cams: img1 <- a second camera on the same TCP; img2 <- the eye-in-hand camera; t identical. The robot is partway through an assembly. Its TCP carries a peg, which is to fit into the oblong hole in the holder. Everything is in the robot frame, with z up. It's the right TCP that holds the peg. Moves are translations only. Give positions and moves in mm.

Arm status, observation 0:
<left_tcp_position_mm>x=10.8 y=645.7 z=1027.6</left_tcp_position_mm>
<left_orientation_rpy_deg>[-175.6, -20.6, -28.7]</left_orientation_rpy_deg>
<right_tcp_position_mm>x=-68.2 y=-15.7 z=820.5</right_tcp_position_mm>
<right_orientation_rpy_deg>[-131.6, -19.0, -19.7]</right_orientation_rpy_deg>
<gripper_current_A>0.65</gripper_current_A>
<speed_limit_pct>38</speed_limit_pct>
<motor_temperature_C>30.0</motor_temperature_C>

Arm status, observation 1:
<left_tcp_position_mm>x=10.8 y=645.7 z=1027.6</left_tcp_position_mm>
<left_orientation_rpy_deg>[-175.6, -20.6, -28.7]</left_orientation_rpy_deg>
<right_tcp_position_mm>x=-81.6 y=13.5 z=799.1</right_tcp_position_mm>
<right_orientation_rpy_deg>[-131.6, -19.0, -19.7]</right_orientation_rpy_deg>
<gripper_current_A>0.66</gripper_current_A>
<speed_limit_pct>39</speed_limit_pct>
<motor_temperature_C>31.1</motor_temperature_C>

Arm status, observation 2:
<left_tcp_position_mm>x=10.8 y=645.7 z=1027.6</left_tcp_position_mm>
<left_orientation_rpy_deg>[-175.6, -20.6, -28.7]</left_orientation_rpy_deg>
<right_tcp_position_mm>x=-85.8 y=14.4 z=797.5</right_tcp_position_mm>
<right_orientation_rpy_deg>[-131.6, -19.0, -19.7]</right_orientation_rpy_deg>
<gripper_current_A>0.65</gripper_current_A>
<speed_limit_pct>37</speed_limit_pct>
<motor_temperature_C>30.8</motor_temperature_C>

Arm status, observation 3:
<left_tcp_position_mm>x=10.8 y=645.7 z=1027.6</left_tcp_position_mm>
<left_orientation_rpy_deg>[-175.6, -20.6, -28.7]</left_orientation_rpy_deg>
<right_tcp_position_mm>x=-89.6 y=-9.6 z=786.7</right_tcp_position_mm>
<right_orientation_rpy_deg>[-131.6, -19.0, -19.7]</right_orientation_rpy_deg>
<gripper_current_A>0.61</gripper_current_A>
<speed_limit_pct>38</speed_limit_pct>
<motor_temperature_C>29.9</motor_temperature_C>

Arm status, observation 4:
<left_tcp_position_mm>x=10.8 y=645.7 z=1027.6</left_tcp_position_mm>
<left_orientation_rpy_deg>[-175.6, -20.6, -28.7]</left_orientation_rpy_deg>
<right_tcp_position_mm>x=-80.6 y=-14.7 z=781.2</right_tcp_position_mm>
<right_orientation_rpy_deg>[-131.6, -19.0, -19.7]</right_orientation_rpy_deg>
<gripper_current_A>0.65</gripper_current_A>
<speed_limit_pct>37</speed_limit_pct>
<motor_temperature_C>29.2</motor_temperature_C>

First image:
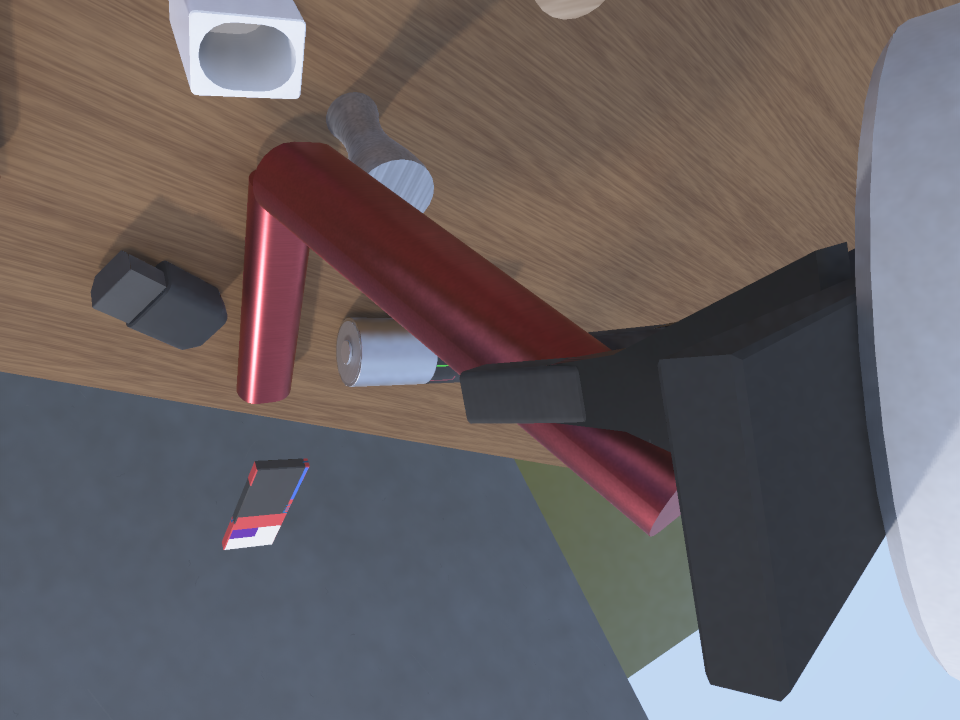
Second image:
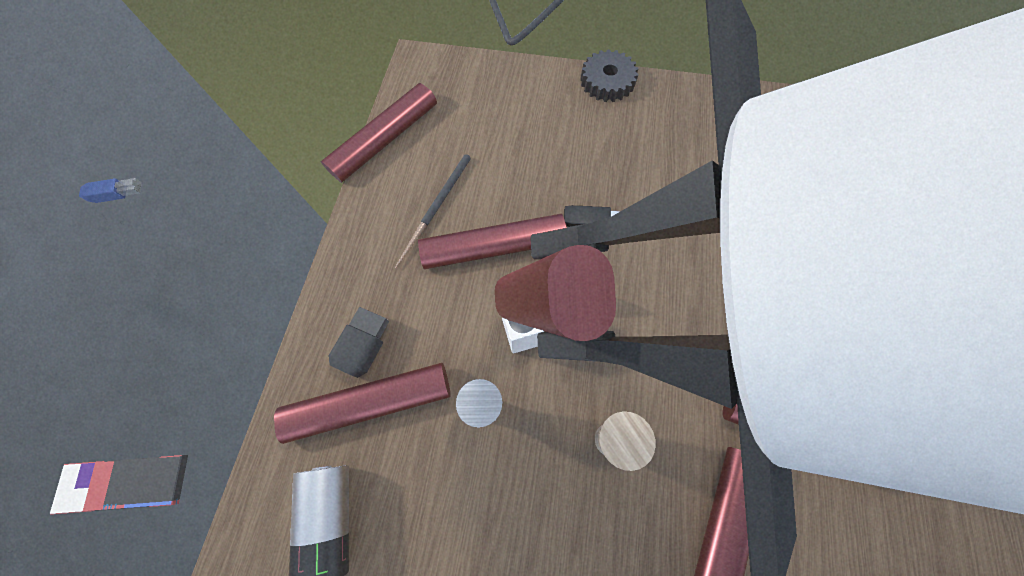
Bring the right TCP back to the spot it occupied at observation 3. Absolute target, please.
x=-89.6 y=-9.6 z=786.7
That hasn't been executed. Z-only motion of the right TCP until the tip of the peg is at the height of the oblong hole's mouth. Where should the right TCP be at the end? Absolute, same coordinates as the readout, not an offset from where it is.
x=-80.6 y=-14.7 z=732.9
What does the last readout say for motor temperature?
29.2 C
